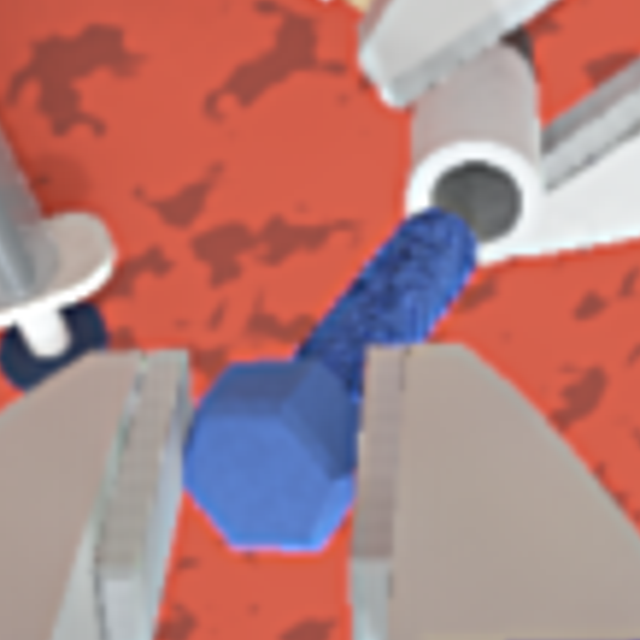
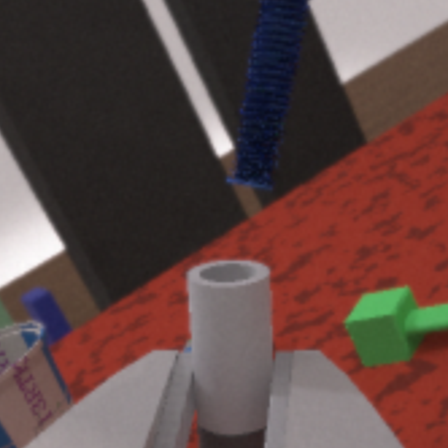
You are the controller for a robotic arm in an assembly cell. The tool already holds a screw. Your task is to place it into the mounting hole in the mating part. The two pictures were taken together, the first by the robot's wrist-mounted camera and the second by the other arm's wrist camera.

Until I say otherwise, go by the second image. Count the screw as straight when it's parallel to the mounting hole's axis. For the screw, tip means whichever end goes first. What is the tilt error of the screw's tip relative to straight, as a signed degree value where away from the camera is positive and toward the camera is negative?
-13°
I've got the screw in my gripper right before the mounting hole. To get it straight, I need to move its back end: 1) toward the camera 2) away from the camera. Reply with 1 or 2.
1
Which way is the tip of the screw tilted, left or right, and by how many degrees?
Left, 13 degrees
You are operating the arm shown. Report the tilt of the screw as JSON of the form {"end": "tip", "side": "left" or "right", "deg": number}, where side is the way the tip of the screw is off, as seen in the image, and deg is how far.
{"end": "tip", "side": "left", "deg": 13}
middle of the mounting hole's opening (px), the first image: x=475, y=203
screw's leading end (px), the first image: x=438, y=246
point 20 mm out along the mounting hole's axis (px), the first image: x=475, y=347
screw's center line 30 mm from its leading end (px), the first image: x=259, y=476
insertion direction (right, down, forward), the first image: [-0.01, -0.45, 0.89]
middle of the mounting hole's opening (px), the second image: x=228, y=272
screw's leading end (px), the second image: x=250, y=186
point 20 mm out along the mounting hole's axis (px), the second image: x=219, y=101
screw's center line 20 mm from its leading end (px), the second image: x=283, y=11
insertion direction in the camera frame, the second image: [0.01, 0.94, 0.33]
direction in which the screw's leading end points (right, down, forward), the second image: [-0.19, 0.98, 0.09]
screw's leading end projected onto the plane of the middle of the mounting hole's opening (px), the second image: x=254, y=269
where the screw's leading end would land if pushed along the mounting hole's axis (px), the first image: x=440, y=179
